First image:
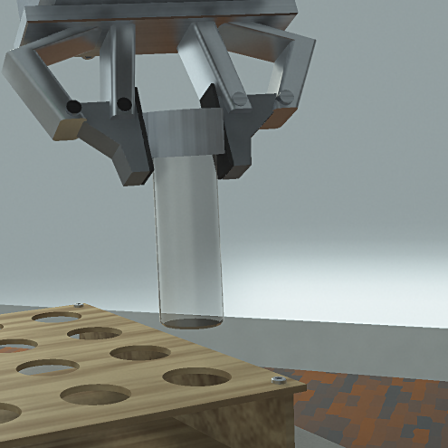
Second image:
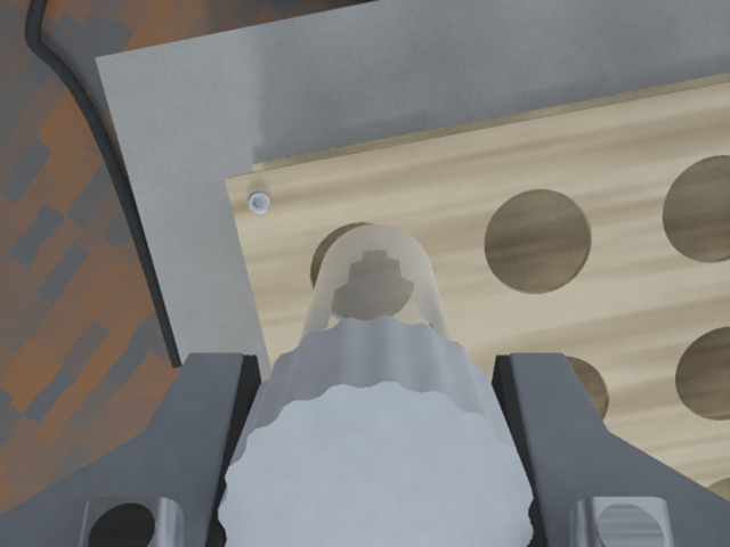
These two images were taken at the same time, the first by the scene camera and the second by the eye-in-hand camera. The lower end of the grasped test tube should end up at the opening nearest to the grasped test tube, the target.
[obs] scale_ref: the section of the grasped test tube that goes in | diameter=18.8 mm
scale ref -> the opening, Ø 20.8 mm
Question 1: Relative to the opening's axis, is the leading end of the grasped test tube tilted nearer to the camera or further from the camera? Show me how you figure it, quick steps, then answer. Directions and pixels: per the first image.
If it were straight, the grasped test tube would be seen about 77° from end-on
It's seen about 79° from end-on
Its back end leans 79 - 77 = 2° further from the camera, so its leading end points nearer to the camera
Answer: nearer
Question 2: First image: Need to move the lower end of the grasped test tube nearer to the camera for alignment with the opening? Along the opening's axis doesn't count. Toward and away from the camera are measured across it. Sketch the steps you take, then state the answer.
The first image: leading end at [191, 323], opening at [196, 376]
The second image: leading end at [376, 277], opening at [363, 274]
Let g be the gap along the axis, d the offset away from the first image's camera, and s the offset to the right in the first image
s ≈ -0.9 mm
In the first image it looks 15.4 mm out along the axis: 0.96 g + 0.27 d = 15.4
In the second image it looks 0.3 mm out along the axis: 0.26 g + 0.92 d - 0.29 s = 0.3
Solving: g = 17.4 mm, d = -4.9 mm
Answer: no
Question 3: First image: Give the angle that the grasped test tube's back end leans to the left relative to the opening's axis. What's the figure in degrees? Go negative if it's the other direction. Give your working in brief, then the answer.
Leading end at [191, 323]
50 mm back along its center line: [183, 155]
If it were straight, that would be at [185, 155]
The difference has a component of 2.0 px to the left
At about 3.48 px/mm, that's 2.0 / 3.48 = 0.6 mm
Its back end leans asin(0.6 / 50) = 1° that way, so its leading end points to the right
Answer: +1
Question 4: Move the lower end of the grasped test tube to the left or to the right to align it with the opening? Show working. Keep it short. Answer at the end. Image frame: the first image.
Leading end at [191, 323], opening at [196, 376]
Gap along the axis ≈ 17.4 mm
Pushed straight in, it lands at [193, 381]
Its miss has a component of 2.9 px to the left
Scale that way ≈ 3.39 px/mm
Offset = 2.9 / 3.39 = 0.9 mm
Answer: right
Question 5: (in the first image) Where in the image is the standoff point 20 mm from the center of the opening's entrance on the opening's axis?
[194, 311]
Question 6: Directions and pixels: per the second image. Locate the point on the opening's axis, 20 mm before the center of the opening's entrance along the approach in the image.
[360, 305]
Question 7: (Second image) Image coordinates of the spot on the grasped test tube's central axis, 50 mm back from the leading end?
[376, 433]
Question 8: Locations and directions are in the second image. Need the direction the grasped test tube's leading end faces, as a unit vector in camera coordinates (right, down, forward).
[0.00, -0.28, 0.96]
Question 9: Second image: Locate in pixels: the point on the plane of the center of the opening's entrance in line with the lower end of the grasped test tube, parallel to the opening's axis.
[376, 253]
